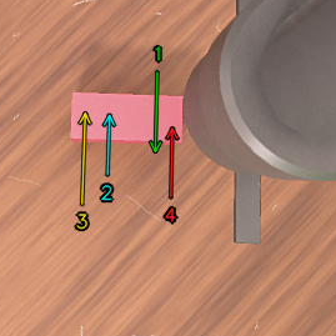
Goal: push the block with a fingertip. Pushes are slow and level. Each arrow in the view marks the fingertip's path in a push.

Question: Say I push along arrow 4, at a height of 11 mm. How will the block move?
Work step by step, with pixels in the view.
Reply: The push goes from (170, 197) to (172, 128).
In the view, it goes mostly up.
The center of mass is at (124, 119).
The push's line passes right of the center of mass.
Pushing up, right of the center of mass, turns it counterclockwise.
Answer: It slides, and turns counterclockwise by about 20° (seen from above).
